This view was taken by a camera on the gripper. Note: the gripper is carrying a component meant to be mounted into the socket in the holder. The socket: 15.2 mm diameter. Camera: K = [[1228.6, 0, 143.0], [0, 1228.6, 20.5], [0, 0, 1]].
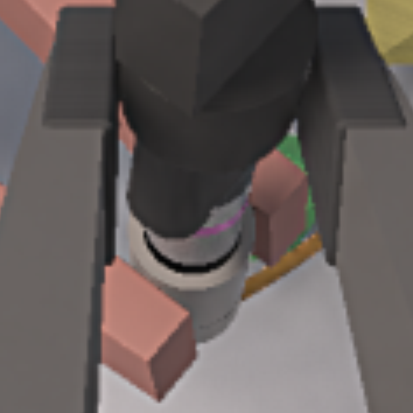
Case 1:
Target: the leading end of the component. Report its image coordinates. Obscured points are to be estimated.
x=192, y=218
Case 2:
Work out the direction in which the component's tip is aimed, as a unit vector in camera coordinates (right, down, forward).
[-0.01, 0.48, 0.88]
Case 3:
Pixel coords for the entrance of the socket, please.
x=192, y=226
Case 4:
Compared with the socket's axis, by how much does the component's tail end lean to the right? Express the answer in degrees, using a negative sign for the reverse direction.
0
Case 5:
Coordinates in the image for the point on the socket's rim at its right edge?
x=241, y=232
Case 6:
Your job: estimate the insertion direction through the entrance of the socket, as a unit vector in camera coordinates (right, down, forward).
[0.00, 0.49, 0.87]
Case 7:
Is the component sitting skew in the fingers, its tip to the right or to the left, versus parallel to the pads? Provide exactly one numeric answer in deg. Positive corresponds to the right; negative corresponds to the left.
0
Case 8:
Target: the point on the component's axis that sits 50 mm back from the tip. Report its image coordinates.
x=211, y=71
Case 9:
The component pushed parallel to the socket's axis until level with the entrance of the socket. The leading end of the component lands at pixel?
x=192, y=226
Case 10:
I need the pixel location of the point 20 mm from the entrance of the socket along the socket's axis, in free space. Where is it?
x=197, y=177
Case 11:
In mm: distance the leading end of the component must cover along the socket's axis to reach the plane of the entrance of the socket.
3.4 mm
